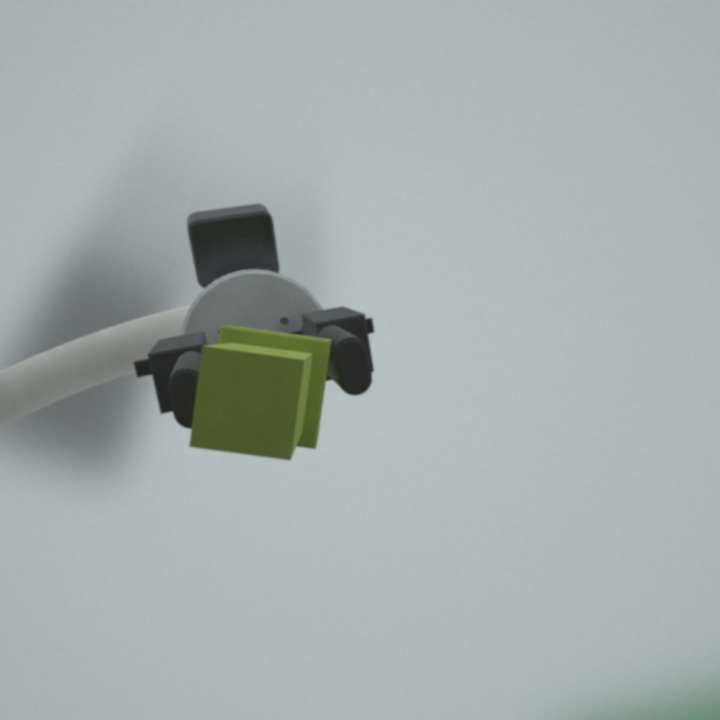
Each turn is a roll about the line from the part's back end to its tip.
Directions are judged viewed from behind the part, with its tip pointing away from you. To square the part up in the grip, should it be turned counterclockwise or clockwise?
clockwise
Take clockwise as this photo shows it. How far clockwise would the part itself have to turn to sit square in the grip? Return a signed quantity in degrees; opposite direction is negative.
-18
